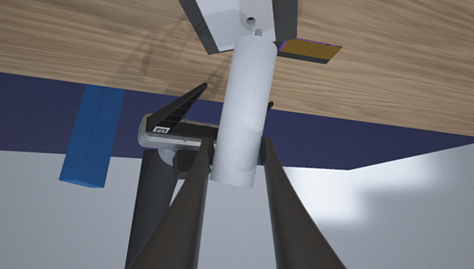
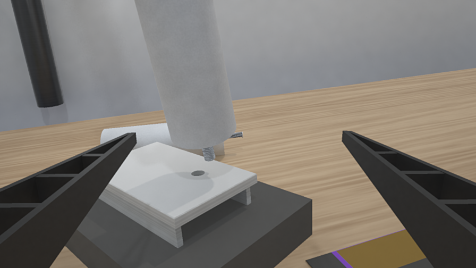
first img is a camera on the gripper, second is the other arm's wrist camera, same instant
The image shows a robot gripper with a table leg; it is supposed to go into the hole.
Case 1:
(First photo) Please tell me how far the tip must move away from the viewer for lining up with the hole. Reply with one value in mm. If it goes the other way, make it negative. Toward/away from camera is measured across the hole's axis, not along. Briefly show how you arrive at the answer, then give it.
The first photo: tip at [259, 30], hole at [250, 21]
The second photo: tip at [209, 158], hole at [198, 173]
Let g be the gap along the axis, d the offset away from the first photo's camera, and s the offset to the right in the first photo
s ≈ 6.3 mm
In the first photo it looks 6.9 mm out along the axis: 0.66 g + 0.75 d - 0.02 s = 6.9
In the second photo it looks 6.8 mm out along the axis: 0.91 g - 0.35 d + 0.21 s = 6.8
Solving: g = 7.2 mm, d = 3.0 mm
So: -3.0
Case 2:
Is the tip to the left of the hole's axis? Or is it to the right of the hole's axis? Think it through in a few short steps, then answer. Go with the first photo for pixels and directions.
Tip at [259, 30], hole at [250, 21]
Gap along the axis ≈ 7.2 mm
Pushed straight in, it lands at [258, 23]
Its miss has a component of 8.0 px to the right
Scale that way ≈ 1.27 px/mm
Offset = 8.0 / 1.27 = 6.3 mm
So: right
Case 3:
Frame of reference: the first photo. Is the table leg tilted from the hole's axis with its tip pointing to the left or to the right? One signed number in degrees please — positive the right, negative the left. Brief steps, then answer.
Tip at [259, 30]
50 mm back along its center line: [248, 89]
If it were straight, that would be at [261, 85]
The difference has a component of 13.8 px to the left
At about 1.39 px/mm, that's 13.8 / 1.39 = 9.9 mm
Its rear end leans asin(9.9 / 50) = 11° that way, so its tip points to the right
So: +11
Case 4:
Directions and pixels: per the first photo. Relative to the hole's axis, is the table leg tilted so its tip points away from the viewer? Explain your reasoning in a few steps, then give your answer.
If it were straight, the table leg would be seen about 44° from end-on
It's seen about 52° from end-on
Its rear end leans 52 - 44 = 8° away from the viewer, so its tip points toward the viewer
So: no
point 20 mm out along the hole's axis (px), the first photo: [251, 41]
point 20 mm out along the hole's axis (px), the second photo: [194, 137]
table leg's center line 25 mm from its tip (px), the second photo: [200, 116]
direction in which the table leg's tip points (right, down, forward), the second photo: [0.14, 0.85, 0.52]
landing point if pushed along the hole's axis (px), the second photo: [211, 171]
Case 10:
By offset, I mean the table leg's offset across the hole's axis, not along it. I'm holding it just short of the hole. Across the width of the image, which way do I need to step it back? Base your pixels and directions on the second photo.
To the left.
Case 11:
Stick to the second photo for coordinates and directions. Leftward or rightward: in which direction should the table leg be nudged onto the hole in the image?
Leftward
